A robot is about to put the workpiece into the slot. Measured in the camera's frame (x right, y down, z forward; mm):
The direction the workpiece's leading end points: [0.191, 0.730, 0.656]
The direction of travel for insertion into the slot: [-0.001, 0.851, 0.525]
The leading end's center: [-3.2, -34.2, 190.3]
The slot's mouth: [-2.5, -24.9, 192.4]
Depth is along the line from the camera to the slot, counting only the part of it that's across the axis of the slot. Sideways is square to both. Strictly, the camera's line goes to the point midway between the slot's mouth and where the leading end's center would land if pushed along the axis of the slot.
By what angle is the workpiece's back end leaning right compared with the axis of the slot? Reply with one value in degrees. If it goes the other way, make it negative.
-11
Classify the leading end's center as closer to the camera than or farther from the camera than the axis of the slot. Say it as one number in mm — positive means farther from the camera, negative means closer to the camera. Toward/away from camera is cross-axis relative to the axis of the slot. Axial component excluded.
3.1
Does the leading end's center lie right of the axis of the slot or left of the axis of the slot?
left
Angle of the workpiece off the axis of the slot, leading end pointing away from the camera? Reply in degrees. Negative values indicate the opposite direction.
10
